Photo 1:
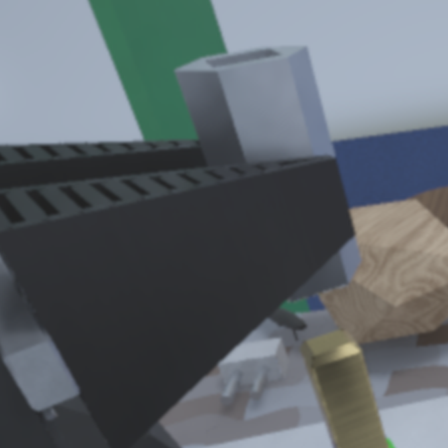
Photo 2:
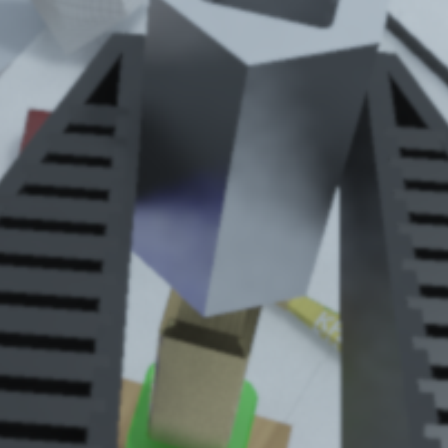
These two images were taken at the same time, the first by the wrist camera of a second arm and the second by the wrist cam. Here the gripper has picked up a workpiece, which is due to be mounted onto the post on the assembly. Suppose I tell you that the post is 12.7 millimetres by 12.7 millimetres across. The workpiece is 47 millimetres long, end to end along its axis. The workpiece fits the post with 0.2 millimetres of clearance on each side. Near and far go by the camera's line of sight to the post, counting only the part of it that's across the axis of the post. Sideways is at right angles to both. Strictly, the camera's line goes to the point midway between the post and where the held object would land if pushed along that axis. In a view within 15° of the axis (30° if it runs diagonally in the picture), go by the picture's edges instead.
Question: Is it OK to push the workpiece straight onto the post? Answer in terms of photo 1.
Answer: Yes. It's lined up and straight, so push it straight on.
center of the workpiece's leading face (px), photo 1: [308, 277]
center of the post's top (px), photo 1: [327, 341]
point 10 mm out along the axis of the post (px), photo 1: [316, 305]
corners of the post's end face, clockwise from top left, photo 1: [301, 340], [342, 326], [354, 343], [311, 358]
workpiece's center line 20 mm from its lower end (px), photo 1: [283, 192]
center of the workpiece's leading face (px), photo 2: [228, 230]
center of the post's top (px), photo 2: [215, 300]
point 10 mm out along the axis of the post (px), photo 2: [222, 261]
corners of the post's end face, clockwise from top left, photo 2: [187, 257], [261, 277], [244, 344], [167, 323]
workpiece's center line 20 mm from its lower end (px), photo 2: [245, 135]
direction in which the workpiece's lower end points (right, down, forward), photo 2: [-0.03, 0.63, 0.78]
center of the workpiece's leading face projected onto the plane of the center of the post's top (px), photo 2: [215, 298]
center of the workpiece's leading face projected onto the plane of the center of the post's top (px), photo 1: [328, 341]
